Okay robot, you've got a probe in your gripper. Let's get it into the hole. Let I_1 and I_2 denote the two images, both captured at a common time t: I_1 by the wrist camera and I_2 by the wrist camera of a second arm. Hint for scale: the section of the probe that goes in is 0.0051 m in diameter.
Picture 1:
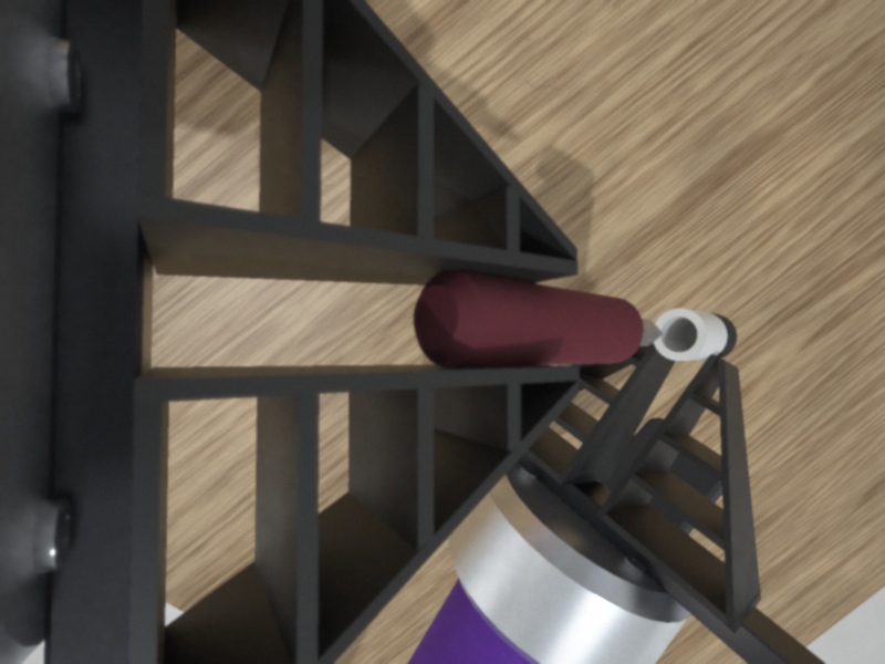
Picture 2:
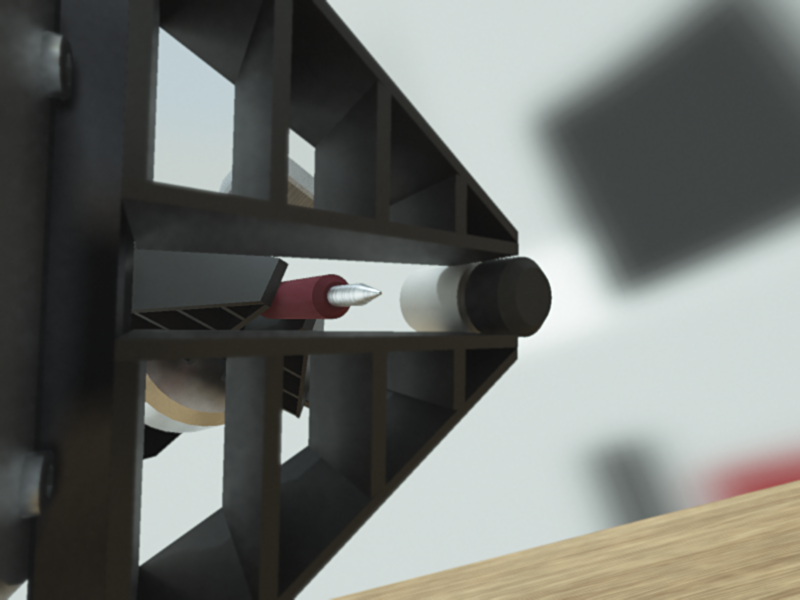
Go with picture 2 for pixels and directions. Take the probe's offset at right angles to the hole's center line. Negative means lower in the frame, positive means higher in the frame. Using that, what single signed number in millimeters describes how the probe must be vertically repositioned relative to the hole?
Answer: -2.0 mm
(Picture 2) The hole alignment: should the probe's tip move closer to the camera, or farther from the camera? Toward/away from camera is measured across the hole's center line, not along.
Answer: Closer
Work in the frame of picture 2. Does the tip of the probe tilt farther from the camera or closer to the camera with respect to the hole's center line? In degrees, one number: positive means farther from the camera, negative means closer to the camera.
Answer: 0
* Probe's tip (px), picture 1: [660, 333]
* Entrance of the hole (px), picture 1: [678, 334]
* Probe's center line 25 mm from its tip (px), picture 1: [599, 329]
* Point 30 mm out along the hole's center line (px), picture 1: [616, 331]
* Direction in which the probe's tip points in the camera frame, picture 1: [0.70, 0.03, 0.71]
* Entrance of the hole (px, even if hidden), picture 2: [425, 300]
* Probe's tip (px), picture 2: [380, 293]
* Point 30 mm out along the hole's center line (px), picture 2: [342, 304]
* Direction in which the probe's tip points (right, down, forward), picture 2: [0.60, -0.03, -0.80]
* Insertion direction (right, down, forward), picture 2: [0.60, -0.03, -0.80]
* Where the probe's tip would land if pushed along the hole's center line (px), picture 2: [429, 289]
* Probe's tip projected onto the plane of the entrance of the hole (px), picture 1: [689, 335]
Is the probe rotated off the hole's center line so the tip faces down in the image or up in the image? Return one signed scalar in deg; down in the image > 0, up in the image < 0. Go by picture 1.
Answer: 0
